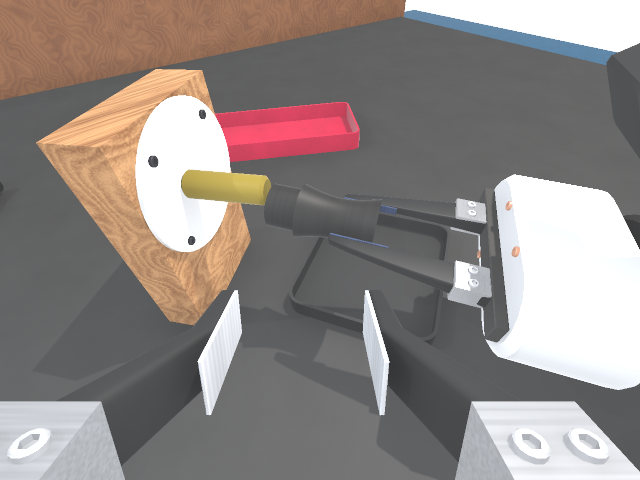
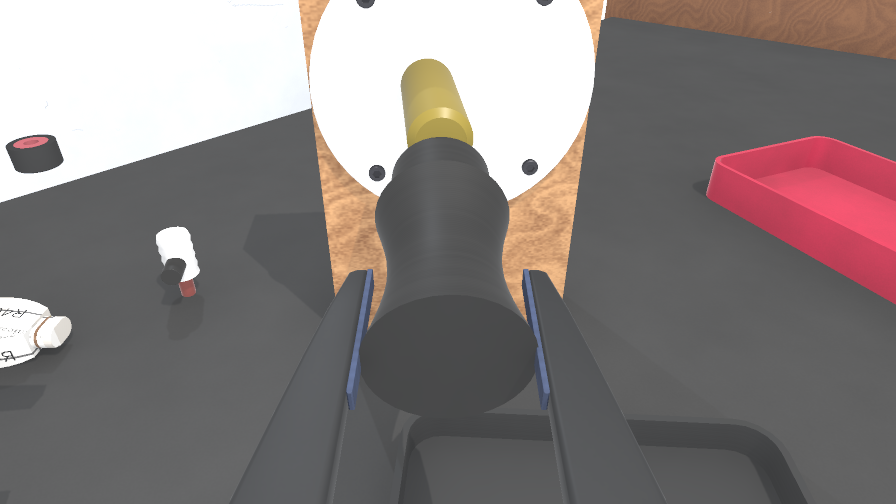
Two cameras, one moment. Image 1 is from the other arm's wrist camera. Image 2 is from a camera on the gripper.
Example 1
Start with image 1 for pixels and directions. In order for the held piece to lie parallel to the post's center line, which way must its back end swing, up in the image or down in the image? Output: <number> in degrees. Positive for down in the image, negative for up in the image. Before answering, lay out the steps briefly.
Leading end at (272, 204)
50 mm back along its center line: (351, 221)
If it were straight, that would be at (353, 212)
The difference has a component of 9.2 px down in the image
At about 1.7 px/mm, that's 9.2 / 1.7 = 5.4 mm
Its back end leans asin(5.4 / 50) = 6° that way, so its leading end points up in the image
Answer: -6
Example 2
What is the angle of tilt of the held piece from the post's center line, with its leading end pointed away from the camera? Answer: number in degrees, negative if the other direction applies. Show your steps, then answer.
If it were straight, the held piece would be seen about 71° from end-on
It's seen about 71° from end-on
Its back end leans 71 - 71 = 0°
Answer: 0
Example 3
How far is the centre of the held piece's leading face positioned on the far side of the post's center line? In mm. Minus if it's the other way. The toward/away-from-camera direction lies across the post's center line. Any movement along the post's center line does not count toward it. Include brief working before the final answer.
Image 1: leading end at (272, 204), post at (267, 190)
Image 2: leading end at (440, 180), post at (441, 143)
Let g be the gap along the axis, d the offset away from image 1's camera, and s the offset downward in image 1
s ≈ 8.0 mm
In image 1 it looks 3.5 mm out along the axis: 0.94 g + 0.34 d - 0.01 s = 3.5
In image 2 it looks -2.5 mm across the axis (right is positive): 0.61 d - 0.79 s = -2.5
Solving: g = 1.5 mm, d = 6.3 mm
Answer: 6.3
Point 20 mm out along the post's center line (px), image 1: (299, 193)
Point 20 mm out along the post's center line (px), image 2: (449, 175)
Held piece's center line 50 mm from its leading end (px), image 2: (446, 307)
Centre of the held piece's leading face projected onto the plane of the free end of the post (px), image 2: (440, 178)
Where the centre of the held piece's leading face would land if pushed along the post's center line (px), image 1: (269, 204)
